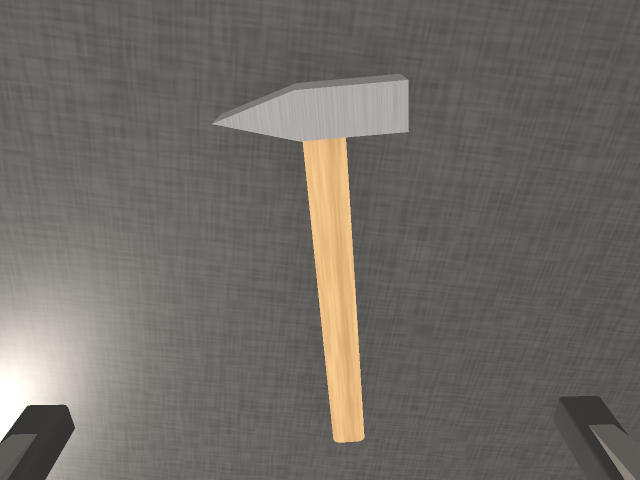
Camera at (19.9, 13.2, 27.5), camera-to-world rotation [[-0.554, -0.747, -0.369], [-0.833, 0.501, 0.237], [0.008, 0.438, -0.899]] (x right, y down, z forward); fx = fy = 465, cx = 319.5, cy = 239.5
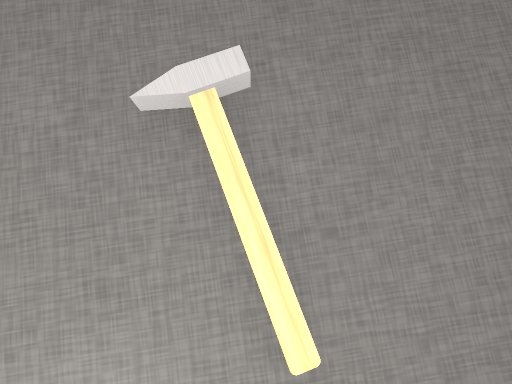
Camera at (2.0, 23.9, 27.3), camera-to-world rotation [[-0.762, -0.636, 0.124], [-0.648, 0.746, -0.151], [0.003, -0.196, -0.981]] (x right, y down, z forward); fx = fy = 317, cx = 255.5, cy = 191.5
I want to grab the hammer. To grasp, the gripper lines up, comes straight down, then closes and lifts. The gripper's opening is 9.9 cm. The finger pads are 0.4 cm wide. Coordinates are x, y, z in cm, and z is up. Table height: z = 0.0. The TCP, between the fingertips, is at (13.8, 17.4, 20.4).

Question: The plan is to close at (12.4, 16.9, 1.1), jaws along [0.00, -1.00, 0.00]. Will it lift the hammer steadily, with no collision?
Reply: No.
